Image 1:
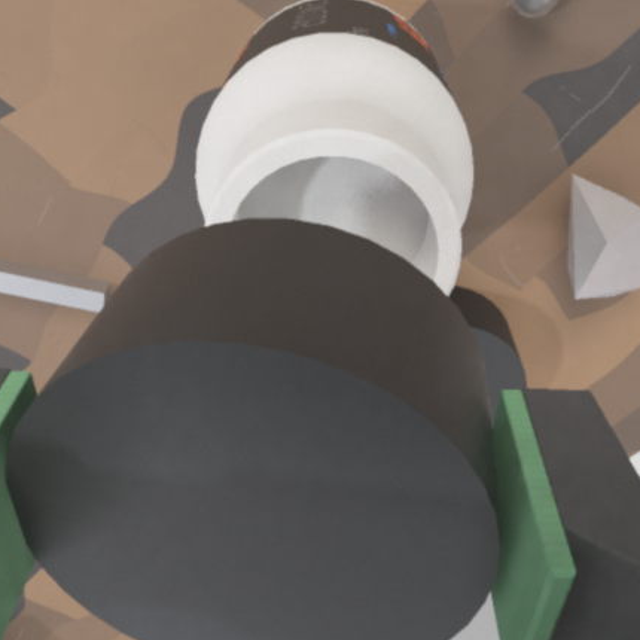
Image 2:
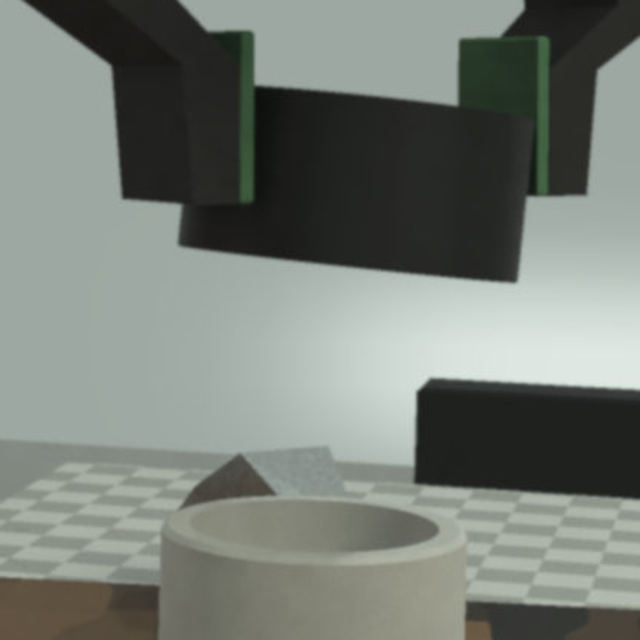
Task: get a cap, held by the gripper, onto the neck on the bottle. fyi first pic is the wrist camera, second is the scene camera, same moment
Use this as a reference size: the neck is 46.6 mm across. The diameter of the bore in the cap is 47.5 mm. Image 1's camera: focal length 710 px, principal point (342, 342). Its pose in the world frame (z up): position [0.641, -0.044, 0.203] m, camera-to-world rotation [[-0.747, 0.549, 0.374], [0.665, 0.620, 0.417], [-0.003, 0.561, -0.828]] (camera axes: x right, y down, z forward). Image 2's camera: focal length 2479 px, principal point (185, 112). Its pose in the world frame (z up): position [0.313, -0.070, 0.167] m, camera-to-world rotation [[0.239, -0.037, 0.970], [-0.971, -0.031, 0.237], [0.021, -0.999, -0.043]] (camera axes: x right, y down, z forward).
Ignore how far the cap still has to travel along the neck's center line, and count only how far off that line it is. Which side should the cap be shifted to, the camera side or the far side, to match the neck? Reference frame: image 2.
The camera side, 3 mm.
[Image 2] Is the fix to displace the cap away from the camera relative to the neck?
No
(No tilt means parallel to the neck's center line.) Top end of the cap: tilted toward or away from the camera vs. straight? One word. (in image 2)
away
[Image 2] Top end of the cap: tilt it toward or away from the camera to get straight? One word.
toward
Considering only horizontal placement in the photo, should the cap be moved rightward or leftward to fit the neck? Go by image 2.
It should be moved leftward.
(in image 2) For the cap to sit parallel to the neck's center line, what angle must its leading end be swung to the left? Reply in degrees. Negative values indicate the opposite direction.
-4.7
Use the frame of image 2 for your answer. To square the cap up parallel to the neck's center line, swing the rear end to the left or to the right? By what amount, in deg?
4.7° left
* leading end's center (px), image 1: (289, 395)
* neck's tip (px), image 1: (332, 259)
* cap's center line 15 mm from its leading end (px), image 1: (266, 477)
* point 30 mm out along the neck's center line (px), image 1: (329, 354)
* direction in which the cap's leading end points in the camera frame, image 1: [0.12, -0.57, 0.81]
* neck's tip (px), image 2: (313, 524)
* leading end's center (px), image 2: (346, 264)
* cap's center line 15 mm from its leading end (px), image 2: (357, 166)
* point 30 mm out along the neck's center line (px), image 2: (318, 328)
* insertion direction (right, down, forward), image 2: [-0.02, 1.00, 0.04]
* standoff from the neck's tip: 40 mm
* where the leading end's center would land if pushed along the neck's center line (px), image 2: (340, 521)
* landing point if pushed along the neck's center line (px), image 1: (304, 258)
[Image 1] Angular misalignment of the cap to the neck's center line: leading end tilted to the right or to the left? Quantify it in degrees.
6.7° right
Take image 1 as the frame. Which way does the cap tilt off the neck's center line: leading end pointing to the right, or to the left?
right
